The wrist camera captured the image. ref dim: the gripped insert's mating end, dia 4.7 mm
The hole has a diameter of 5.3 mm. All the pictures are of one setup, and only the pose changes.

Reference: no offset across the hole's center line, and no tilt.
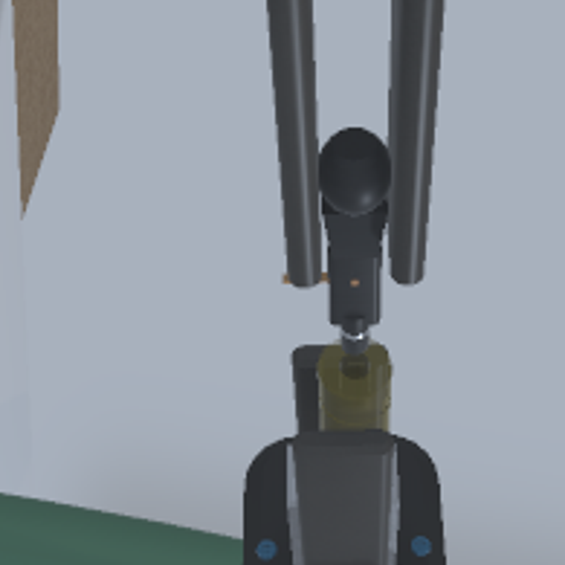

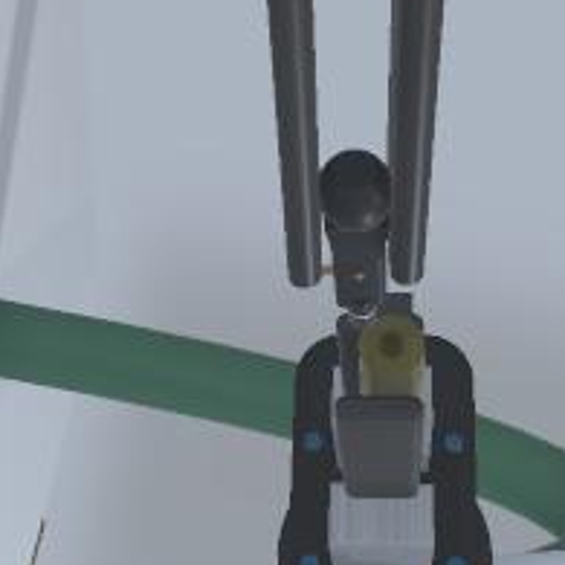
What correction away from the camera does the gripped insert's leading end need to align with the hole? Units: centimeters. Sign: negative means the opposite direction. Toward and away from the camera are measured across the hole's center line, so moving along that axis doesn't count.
+0.62
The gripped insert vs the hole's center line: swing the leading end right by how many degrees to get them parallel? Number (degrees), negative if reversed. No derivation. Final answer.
0
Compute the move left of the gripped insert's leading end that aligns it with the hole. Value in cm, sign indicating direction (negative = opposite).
-0.50
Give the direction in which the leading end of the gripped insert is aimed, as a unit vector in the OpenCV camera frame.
[0.06, 0.43, 0.90]

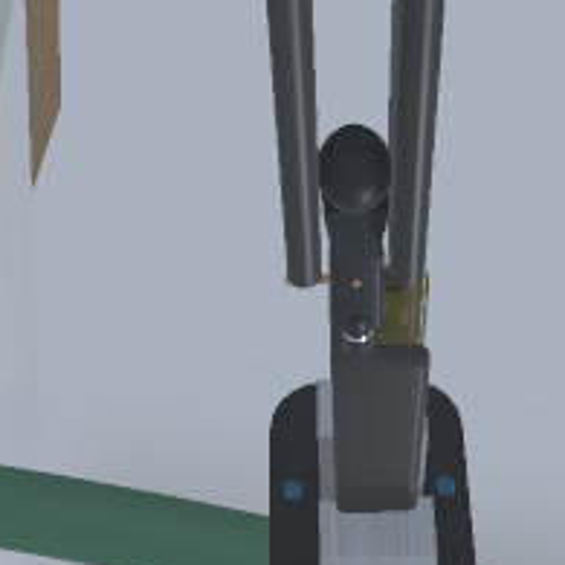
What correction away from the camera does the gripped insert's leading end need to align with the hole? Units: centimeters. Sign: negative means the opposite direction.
+1.51
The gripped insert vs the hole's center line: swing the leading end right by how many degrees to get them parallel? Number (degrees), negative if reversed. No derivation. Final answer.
-1
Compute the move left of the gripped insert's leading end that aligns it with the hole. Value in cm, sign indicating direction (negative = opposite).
-0.56
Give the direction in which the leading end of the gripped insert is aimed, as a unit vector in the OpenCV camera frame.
[0.04, 0.61, 0.79]

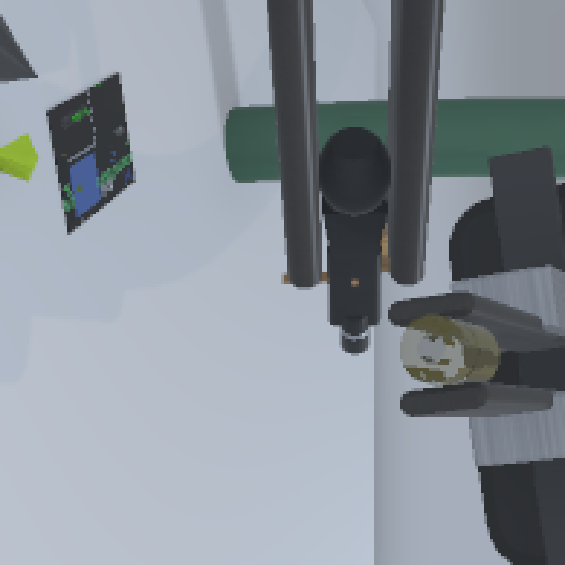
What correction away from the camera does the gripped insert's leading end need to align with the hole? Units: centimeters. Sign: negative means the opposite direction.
-0.46
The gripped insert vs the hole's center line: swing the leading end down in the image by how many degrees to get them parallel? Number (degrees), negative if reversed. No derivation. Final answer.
-32
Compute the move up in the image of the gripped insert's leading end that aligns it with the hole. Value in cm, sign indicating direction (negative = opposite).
+0.13
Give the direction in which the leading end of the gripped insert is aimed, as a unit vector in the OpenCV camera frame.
[0.03, 0.59, 0.81]

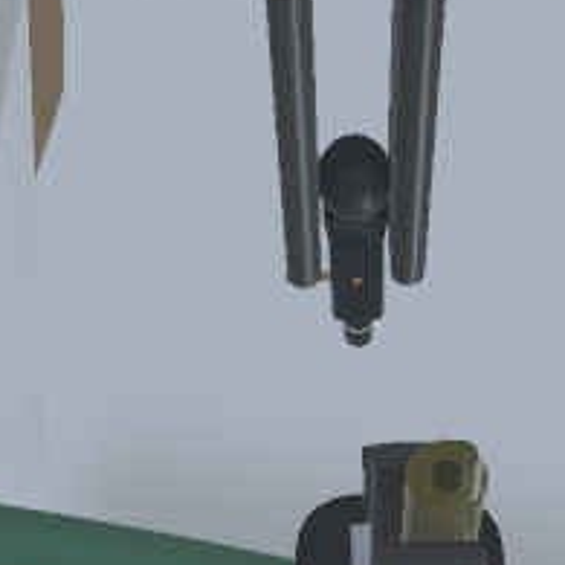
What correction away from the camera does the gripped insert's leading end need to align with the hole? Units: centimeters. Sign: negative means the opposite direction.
-2.37
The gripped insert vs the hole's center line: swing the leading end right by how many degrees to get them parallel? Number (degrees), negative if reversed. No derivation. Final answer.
0
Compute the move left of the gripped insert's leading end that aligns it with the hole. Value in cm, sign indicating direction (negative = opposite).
-1.51
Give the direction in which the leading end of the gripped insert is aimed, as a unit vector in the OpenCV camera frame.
[0.04, 0.54, 0.84]
